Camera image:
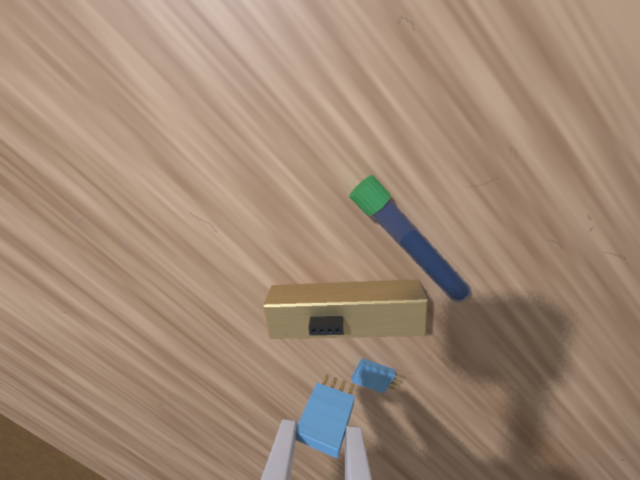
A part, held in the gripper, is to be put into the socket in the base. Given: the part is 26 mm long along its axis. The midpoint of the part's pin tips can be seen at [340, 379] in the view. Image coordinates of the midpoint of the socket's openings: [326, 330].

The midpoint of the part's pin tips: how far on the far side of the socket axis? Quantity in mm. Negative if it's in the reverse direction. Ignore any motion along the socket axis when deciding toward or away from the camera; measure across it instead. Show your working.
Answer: Tip at [340, 379], socket at [326, 330]
Gap along the axis ≈ 16.8 mm
Pushed straight in, it lands at [340, 349]
Its miss has a component of 17.3 px away from the camera
Scale that way ≈ 1.81 px/mm
Offset = 17.3 / 1.81 = 9.6 mm
=> +9.6
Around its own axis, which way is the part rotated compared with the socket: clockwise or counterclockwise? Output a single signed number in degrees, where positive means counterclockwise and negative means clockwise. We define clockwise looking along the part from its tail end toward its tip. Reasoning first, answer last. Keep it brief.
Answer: Across its tip, its midline runs from [326, 374] to [354, 384]
Matched to the socket, that would run from [326, 376] to [354, 383]
So it's rolled about 8° clockwise
=> -8
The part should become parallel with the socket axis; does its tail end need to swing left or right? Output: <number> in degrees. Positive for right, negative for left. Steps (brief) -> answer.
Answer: Tip at [340, 379]
20 mm back along its center line: [322, 426]
If it were straight, that would be at [339, 428]
The difference has a component of 17.3 px left
At about 2.99 px/mm, that's 17.3 / 2.99 = 5.8 mm
Its tail end leans asin(5.8 / 20) = 17° that way, so its tip points right
=> +17
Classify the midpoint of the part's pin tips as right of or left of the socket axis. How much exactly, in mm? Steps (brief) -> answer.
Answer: Tip at [340, 379], socket at [326, 330]
Gap along the axis ≈ 16.8 mm
Pushed straight in, it lands at [340, 349]
Its miss has a component of 15.0 px right
Scale that way ≈ 2.26 px/mm
Offset = 15.0 / 2.26 = 6.6 mm
=> right, 6.6 mm
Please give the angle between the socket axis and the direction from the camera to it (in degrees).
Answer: 39 degrees
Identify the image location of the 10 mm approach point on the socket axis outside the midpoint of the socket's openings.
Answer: [324, 347]
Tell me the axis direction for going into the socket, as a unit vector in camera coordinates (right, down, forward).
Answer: [0.08, -0.36, 0.93]
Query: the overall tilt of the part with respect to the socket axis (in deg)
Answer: 17 degrees
